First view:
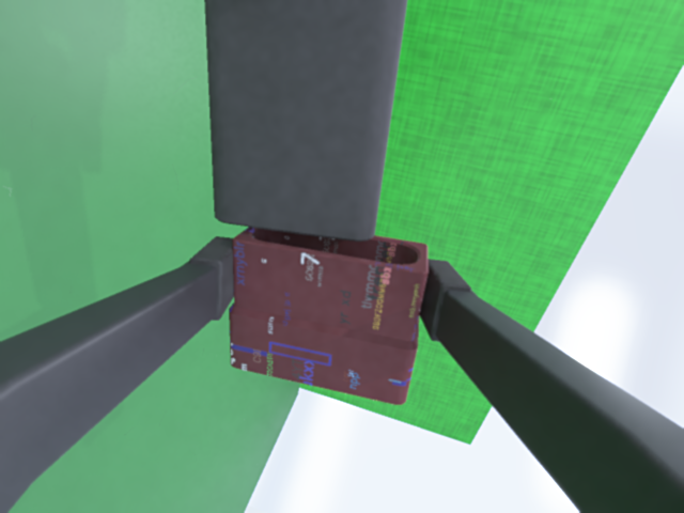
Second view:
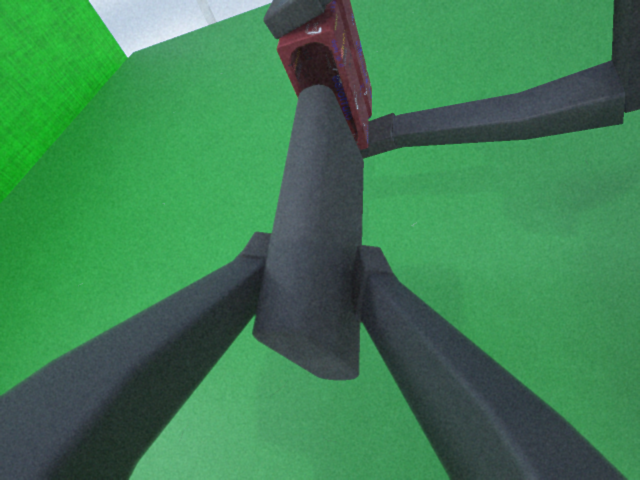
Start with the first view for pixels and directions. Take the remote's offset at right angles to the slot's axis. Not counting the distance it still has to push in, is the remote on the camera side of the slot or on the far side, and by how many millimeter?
On the far side, 4 mm.
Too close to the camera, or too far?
Too far.
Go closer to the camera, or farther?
Closer.
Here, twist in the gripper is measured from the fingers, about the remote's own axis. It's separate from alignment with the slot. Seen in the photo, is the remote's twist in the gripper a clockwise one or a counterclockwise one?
It's a counterclockwise twist.
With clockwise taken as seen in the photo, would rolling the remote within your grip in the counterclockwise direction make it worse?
Yes
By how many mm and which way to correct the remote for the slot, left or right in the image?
11 mm right
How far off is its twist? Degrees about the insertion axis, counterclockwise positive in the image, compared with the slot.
+5
